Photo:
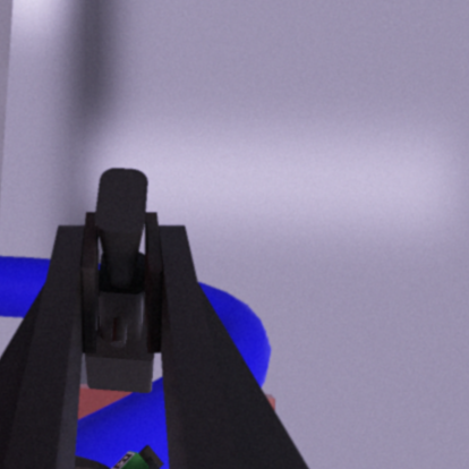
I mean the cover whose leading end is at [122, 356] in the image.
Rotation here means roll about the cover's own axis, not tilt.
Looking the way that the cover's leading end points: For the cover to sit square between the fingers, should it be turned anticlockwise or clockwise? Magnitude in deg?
4.6 deg anticlockwise
